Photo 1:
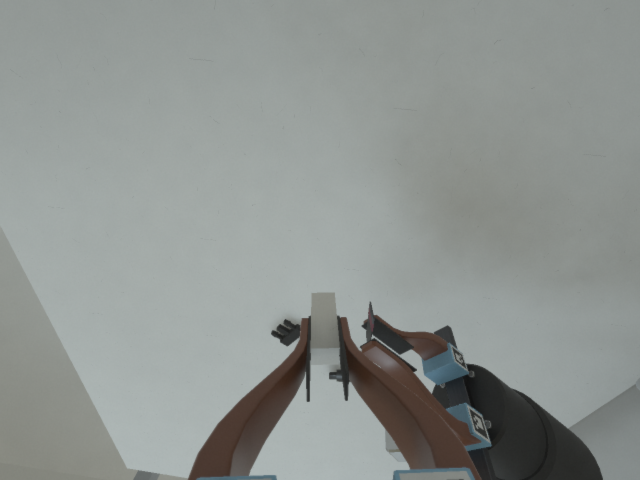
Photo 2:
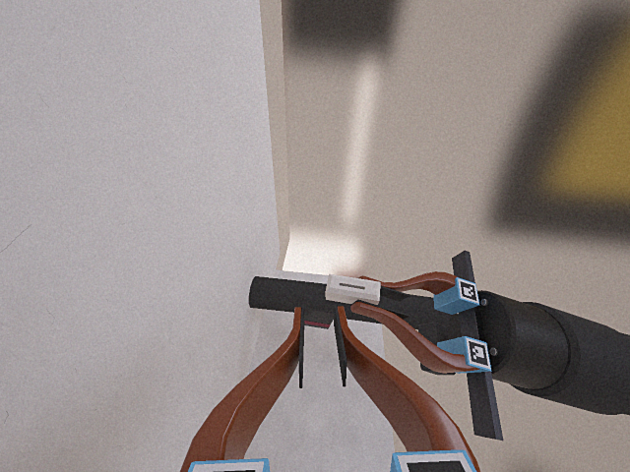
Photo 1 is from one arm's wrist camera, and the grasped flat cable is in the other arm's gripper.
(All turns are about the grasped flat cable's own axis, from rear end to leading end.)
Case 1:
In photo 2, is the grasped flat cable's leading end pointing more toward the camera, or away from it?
Away

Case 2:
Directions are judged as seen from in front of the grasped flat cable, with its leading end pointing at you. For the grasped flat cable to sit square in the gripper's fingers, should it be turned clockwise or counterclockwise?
Clockwise

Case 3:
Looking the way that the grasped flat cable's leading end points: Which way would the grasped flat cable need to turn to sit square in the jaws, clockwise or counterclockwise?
Counterclockwise
